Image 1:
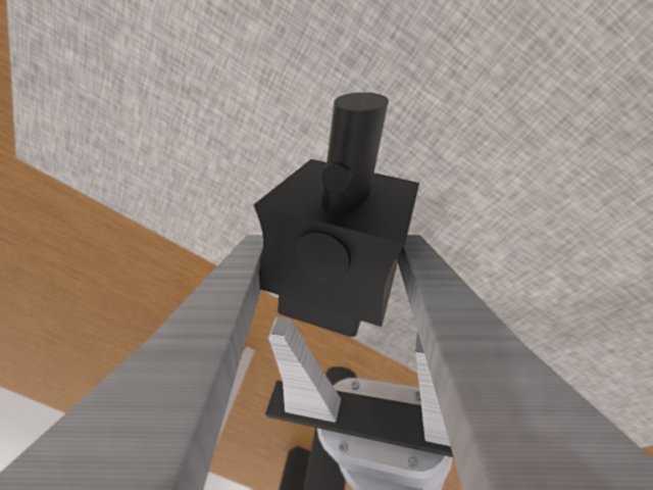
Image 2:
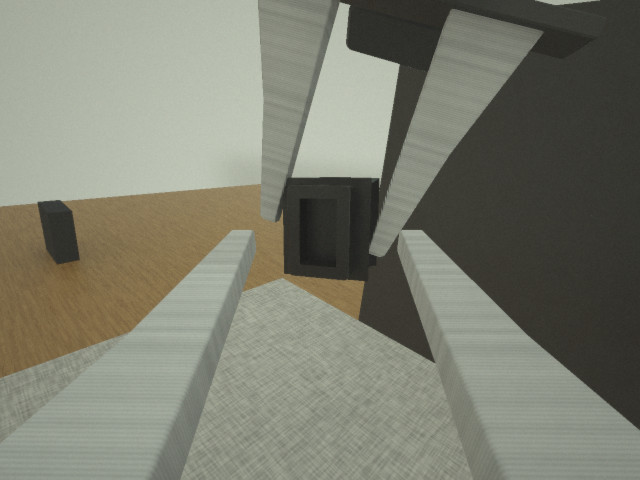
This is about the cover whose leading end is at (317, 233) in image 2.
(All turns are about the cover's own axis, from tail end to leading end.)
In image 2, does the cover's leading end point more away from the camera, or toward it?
Toward

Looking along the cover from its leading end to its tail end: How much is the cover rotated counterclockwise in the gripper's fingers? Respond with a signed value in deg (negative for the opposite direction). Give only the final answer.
17
